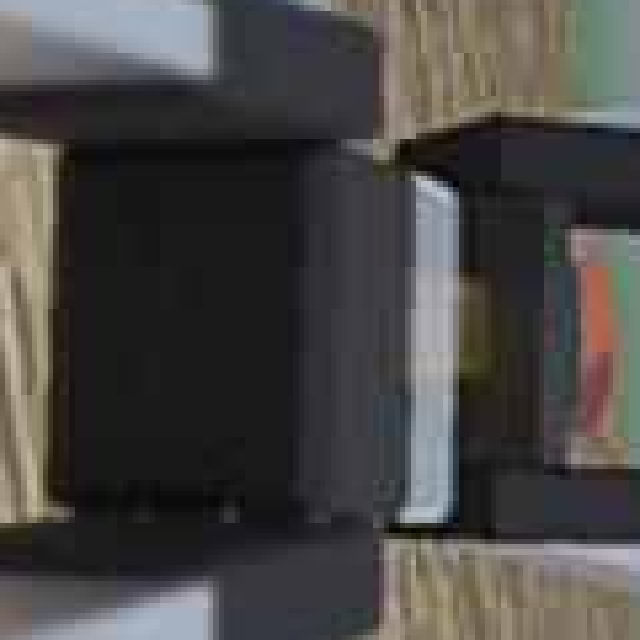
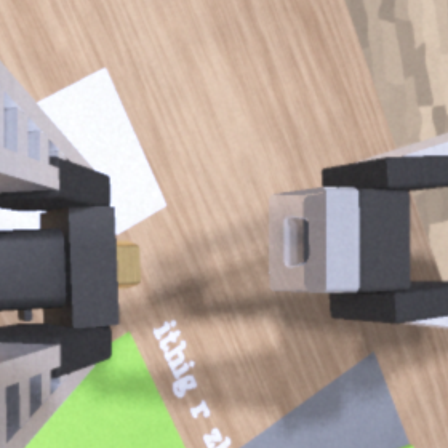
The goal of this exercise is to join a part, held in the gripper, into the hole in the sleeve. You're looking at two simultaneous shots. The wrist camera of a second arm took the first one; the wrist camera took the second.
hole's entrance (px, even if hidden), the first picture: (322, 352)
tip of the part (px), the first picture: (426, 325)
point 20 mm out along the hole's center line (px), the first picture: (414, 371)
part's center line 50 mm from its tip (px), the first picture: (575, 347)
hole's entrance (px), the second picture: (296, 241)
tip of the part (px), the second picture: (133, 264)
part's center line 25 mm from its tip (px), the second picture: (15, 269)
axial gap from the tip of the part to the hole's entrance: 36.8 mm
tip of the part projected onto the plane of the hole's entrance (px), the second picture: (282, 263)
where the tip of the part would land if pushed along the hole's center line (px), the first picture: (261, 281)
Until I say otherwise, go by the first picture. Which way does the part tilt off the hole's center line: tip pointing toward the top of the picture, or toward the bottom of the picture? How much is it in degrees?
down, 2 degrees
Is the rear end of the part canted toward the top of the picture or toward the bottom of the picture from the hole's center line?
up
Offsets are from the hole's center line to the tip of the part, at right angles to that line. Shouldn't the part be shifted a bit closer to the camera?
Yes
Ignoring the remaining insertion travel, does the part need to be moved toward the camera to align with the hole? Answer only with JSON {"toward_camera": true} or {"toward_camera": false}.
{"toward_camera": true}
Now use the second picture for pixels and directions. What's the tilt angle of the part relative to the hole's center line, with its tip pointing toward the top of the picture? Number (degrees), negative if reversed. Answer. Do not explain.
2
